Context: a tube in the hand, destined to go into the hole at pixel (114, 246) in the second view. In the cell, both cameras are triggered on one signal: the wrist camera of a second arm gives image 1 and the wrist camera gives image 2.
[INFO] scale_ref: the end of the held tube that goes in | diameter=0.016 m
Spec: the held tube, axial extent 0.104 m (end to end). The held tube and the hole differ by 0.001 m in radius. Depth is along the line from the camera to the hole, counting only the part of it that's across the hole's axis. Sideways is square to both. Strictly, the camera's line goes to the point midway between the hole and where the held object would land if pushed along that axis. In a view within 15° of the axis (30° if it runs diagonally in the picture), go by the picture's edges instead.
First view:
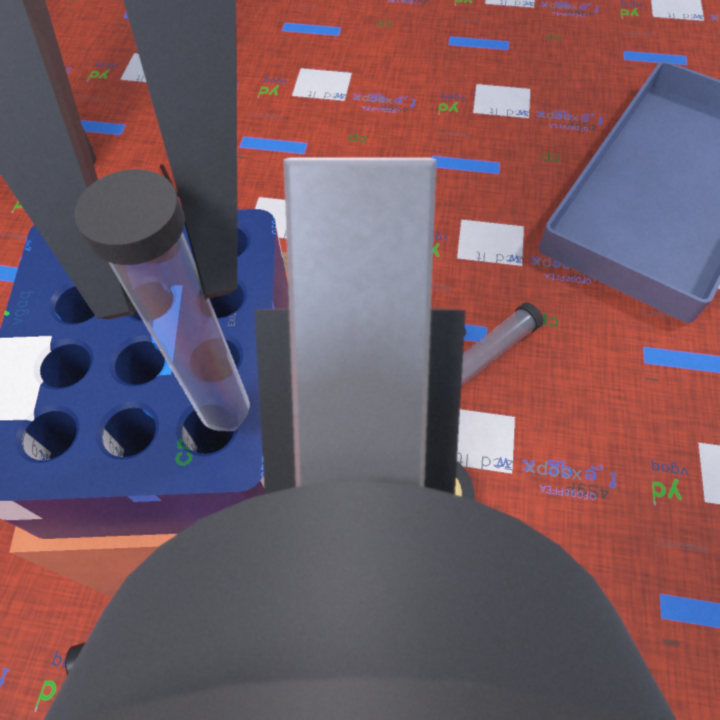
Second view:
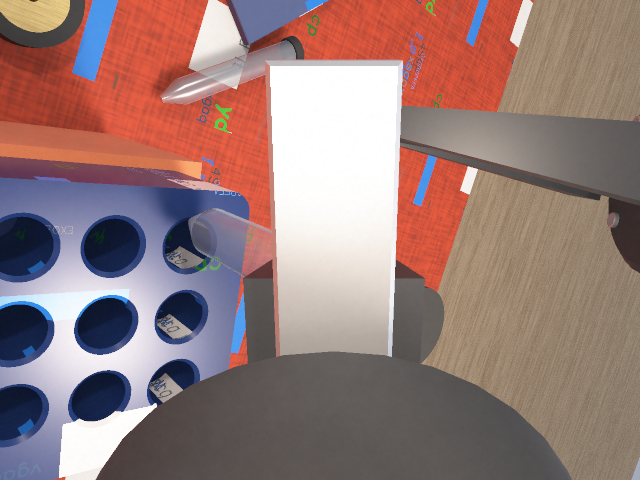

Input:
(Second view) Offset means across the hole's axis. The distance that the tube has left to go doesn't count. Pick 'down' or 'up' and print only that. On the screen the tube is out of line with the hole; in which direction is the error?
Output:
up
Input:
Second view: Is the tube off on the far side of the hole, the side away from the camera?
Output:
Yes
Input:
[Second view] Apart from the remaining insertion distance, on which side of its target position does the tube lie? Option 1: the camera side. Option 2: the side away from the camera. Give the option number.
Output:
2
